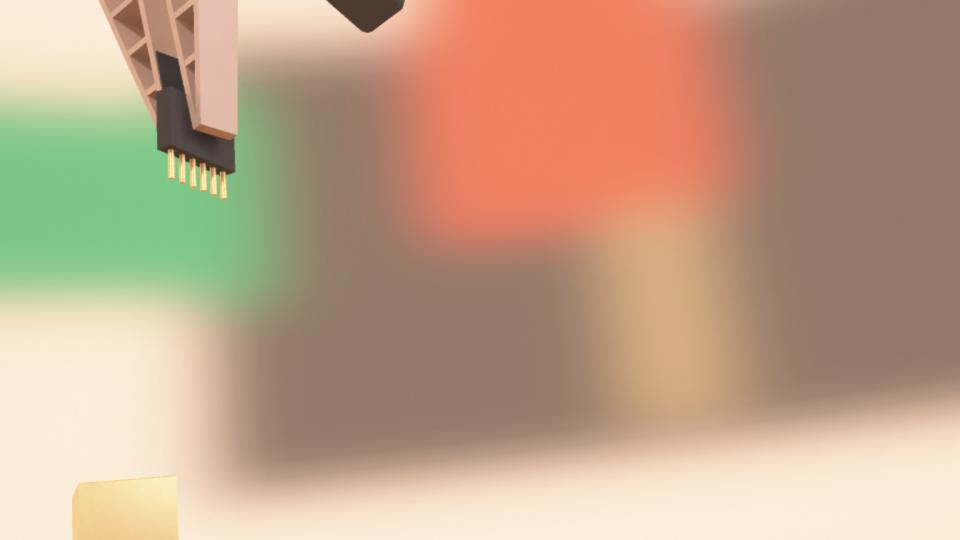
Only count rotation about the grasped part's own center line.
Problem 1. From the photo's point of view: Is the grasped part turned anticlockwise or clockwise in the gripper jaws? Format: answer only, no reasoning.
Clockwise

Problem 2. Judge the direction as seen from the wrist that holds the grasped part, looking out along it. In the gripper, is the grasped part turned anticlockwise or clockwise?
Anticlockwise
